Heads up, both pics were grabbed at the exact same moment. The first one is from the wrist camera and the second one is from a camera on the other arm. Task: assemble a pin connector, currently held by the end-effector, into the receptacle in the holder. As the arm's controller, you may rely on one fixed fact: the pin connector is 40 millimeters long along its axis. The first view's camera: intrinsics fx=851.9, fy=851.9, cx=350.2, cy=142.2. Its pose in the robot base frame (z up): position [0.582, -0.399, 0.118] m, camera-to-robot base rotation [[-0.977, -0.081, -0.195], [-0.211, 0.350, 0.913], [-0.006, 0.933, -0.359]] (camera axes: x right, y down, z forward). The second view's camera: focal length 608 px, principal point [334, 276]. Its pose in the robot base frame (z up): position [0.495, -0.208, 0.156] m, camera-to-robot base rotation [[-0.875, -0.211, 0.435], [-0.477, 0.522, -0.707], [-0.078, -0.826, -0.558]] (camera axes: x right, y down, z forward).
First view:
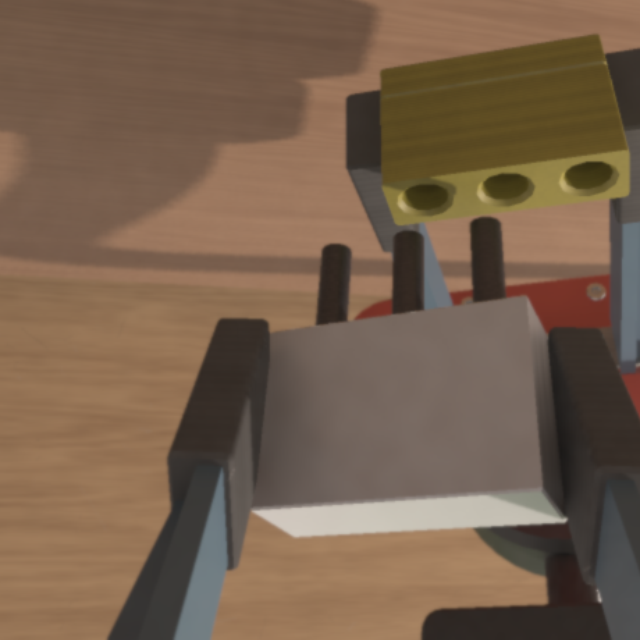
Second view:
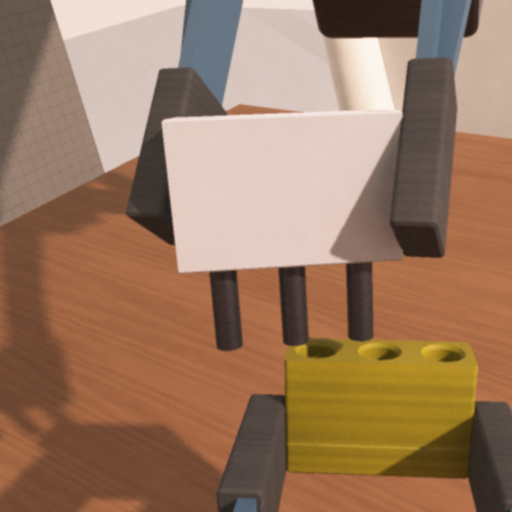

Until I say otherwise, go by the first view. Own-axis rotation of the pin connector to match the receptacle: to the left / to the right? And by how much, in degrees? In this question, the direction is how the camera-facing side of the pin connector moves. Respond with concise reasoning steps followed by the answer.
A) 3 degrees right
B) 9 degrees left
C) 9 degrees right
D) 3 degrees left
Across its leading end, its midline runs from [324, 253] to [499, 222]
Matched to the receptacle, that would run from [319, 246] to [502, 230]
So it's rolled about 9° to the left
So: C
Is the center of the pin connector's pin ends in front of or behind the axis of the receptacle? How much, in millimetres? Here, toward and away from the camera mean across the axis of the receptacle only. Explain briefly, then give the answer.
The first view: leading end at [408, 238], receptacle at [505, 190]
The second view: leading end at [295, 341], receptacle at [379, 351]
Let g be the gap along the axis, d the offset away from the first view's camera, and s the offset to the right in the first view
s ≈ -15.0 mm
In the first view it looks 5.6 mm out along the axis: 0.81 g + 0.58 d + 0.04 s = 5.6
In the second view it looks 1.2 mm out along the axis: 0.92 g - 0.39 d - 0.03 s = 1.2
Solving: g = 3.4 mm, d = 6.0 mm
So: 6.0 mm behind
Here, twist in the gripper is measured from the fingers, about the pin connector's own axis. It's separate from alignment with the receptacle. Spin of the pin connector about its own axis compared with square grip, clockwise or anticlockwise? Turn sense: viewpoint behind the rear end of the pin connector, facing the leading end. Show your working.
Across its leading end, its midline runs from [324, 253] to [499, 222]
Square in the fingers, that would run from [316, 235] to [502, 241]
So it's rolled about 22° anticlockwise
So: anticlockwise
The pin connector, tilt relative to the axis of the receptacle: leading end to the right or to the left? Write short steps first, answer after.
Leading end at [408, 238]
30 mm back along its center line: [406, 433]
If it were straight, that would be at [416, 433]
The difference has a component of 9.9 px to the left
At about 7.66 px/mm, that's 9.9 / 7.66 = 1.3 mm
Its rear end leans asin(1.3 / 30) = 2° that way, so its leading end points to the right
So: right
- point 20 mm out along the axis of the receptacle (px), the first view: [521, 311]
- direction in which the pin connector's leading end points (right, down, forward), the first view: [0.05, -0.78, 0.62]
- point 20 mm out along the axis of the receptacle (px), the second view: [383, 249]
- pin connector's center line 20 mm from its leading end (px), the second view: [289, 234]
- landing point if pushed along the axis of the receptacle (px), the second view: [296, 358]
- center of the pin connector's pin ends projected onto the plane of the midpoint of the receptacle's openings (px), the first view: [408, 220]
